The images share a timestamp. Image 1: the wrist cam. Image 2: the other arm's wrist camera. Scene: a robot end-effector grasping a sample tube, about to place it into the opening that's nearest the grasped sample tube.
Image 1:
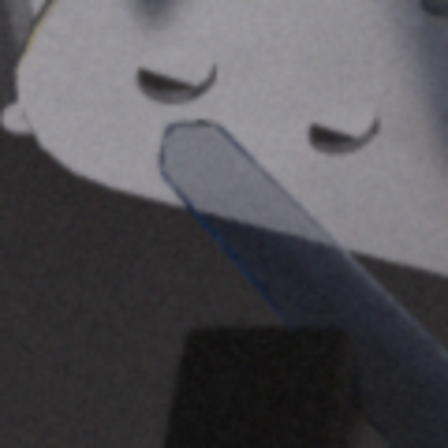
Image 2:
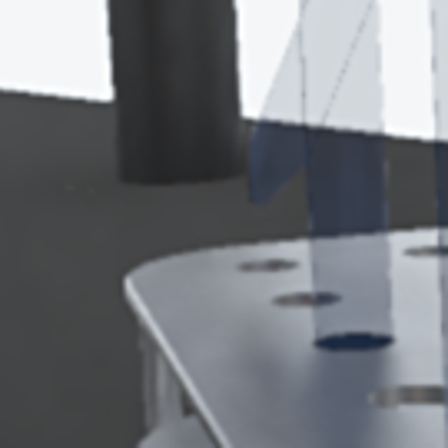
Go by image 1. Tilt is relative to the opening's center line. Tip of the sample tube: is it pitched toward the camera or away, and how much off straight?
Away, 21.6°
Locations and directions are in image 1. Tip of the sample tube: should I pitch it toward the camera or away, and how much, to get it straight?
Toward, 21.6°
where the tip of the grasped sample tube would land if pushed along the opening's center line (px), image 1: [161, 77]
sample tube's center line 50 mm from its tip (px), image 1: [382, 358]
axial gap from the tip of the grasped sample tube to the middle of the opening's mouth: 8 mm
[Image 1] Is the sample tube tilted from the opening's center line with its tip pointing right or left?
left
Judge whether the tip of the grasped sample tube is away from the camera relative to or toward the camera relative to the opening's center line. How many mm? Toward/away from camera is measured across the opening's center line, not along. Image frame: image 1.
0 mm
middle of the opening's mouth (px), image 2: [268, 265]
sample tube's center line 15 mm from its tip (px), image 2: [299, 98]
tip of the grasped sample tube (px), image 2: [256, 204]
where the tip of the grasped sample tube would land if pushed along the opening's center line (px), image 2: [259, 264]
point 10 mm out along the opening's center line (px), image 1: [191, 142]
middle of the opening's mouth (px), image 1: [176, 76]
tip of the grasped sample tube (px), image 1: [172, 131]
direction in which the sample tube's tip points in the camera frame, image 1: [-0.50, -0.43, 0.75]
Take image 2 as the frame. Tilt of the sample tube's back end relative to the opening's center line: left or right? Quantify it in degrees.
right, 25.1°
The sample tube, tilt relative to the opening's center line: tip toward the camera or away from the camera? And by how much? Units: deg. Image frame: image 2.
toward, 6.4°
